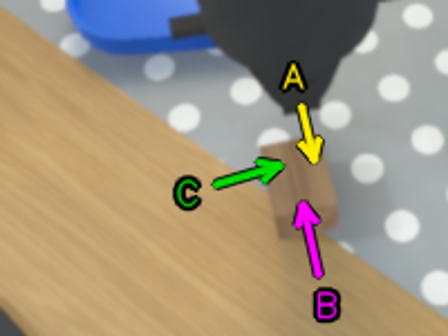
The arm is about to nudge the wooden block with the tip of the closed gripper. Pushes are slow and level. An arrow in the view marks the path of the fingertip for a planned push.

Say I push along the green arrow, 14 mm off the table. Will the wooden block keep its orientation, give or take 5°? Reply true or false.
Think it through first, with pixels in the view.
The push goes from [216, 184] to [278, 165].
In the view, it goes mostly right.
The center of mass is at [299, 187].
The push's line passes above the center of mass.
Pushing right, above the center of mass, turns it clockwise.
Answer: false
